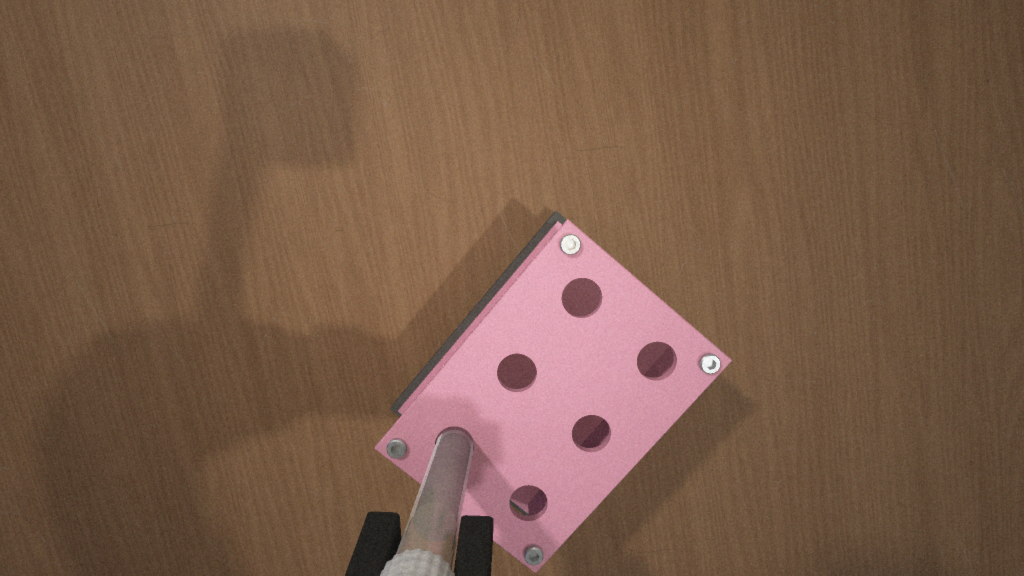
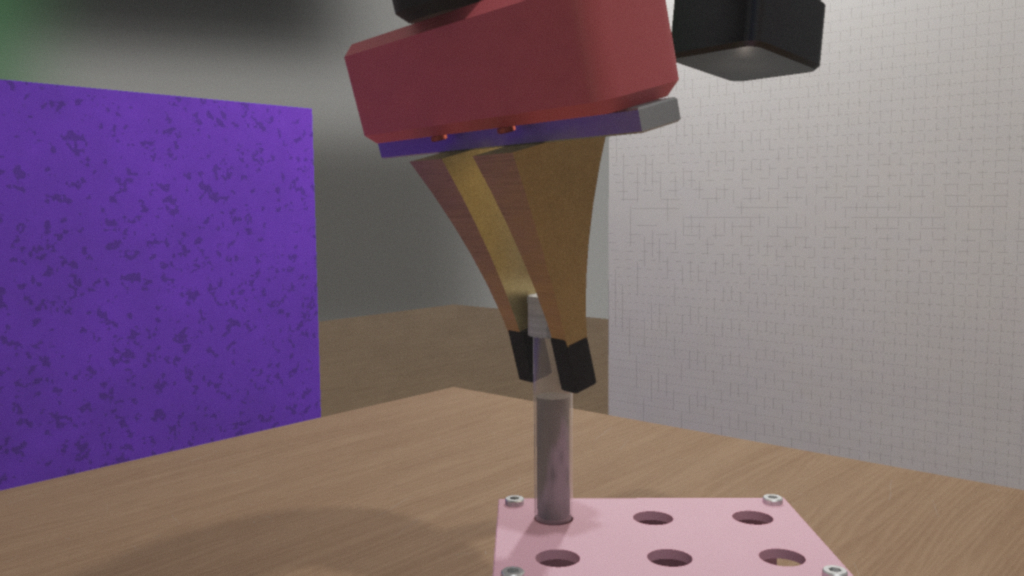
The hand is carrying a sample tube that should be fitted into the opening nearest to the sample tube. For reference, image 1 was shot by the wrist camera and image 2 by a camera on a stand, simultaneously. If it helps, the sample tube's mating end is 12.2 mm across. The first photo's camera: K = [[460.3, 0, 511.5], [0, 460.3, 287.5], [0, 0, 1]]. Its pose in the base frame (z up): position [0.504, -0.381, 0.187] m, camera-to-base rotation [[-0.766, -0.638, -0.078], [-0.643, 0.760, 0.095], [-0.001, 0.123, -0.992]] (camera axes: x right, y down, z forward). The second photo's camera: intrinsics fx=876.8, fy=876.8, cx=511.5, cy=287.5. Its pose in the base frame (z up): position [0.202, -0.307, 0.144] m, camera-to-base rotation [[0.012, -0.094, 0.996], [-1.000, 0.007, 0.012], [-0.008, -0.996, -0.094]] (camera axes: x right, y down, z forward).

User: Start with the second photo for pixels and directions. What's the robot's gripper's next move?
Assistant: It's lined up and straight, so slide it straight in.
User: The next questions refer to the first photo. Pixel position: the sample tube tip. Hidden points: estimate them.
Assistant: (454, 445)
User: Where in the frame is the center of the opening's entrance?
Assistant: (454, 444)
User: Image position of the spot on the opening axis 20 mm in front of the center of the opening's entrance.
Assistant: (445, 477)
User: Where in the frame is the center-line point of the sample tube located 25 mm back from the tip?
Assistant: (443, 488)
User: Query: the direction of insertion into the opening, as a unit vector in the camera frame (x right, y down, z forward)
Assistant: [0.00, -0.12, 0.99]
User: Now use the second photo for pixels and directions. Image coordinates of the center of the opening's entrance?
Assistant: (553, 518)
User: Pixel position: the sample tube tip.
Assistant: (553, 518)
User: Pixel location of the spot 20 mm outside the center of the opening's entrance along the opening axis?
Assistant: (553, 457)
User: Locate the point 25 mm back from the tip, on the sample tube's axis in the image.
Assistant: (553, 441)
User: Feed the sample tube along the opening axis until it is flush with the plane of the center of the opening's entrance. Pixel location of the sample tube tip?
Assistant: (553, 518)
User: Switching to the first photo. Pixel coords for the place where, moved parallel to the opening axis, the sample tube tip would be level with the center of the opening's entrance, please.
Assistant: (455, 445)
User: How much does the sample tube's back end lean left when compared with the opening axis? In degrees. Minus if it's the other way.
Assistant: 0
